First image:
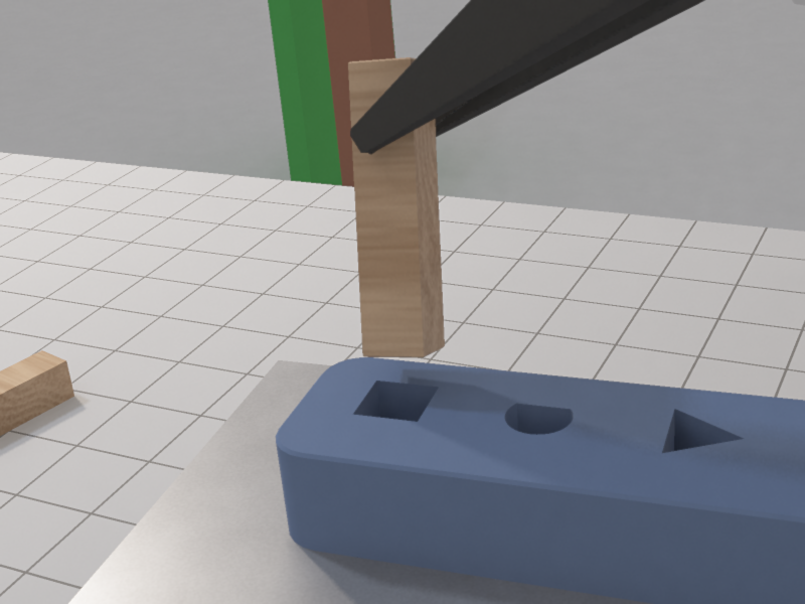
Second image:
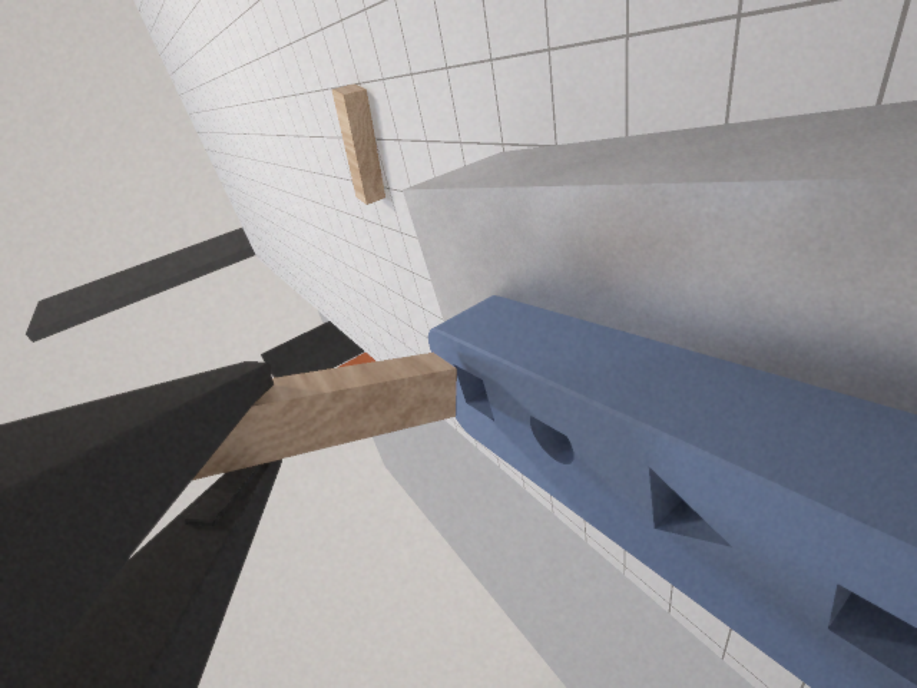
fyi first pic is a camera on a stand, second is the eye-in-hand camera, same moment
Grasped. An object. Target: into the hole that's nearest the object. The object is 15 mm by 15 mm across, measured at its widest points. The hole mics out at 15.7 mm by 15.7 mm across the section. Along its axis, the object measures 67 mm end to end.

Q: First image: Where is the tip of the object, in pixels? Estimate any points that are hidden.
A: (404, 352)
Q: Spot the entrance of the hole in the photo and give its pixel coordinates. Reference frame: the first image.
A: (396, 400)
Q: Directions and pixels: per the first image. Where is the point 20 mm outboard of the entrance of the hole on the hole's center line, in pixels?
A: (388, 323)
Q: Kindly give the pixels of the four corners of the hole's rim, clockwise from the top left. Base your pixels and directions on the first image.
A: (376, 380), (439, 386), (417, 421), (352, 414)
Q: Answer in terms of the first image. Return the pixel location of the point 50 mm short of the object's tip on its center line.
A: (394, 137)
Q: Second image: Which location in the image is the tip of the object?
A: (445, 383)
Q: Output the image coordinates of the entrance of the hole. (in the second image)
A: (473, 392)
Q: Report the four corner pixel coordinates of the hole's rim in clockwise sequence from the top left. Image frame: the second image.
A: (453, 363), (482, 380), (494, 421), (465, 402)
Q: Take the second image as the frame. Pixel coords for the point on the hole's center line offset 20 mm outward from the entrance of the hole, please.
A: (420, 426)
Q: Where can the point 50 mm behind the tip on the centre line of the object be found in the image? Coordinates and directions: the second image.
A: (263, 419)
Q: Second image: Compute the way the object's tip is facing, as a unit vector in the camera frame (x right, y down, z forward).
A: [0.88, -0.14, 0.46]
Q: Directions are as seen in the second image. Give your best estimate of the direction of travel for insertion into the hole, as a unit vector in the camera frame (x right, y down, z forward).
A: [0.79, -0.46, 0.40]
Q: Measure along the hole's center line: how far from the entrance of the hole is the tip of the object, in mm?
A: 8 mm
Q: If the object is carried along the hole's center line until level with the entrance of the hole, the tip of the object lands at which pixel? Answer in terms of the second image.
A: (466, 370)
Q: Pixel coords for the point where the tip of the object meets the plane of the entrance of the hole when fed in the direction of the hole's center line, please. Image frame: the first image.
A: (407, 382)
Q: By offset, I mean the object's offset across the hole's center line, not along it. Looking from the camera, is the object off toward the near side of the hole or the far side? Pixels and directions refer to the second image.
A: Near side
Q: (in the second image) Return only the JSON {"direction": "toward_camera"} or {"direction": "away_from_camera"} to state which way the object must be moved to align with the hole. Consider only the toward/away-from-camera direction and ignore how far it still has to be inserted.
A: {"direction": "away_from_camera"}
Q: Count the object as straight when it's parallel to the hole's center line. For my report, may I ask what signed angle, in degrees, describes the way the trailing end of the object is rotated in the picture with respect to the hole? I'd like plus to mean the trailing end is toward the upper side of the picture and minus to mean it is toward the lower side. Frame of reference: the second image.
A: +18°
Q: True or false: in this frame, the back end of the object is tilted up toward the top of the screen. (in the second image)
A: True
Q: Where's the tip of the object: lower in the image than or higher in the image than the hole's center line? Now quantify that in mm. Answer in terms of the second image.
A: higher, 7 mm
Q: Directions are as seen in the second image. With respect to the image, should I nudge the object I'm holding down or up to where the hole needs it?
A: down
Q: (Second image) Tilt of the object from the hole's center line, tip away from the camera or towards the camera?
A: away
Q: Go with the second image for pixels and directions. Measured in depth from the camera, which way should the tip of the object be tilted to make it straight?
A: Toward the camera
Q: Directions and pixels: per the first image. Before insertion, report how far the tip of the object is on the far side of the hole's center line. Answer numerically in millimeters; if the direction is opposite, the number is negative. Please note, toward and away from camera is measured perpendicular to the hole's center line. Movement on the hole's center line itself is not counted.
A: 8
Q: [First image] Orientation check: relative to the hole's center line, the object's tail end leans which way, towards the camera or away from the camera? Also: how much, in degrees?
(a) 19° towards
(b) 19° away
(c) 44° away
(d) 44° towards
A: b
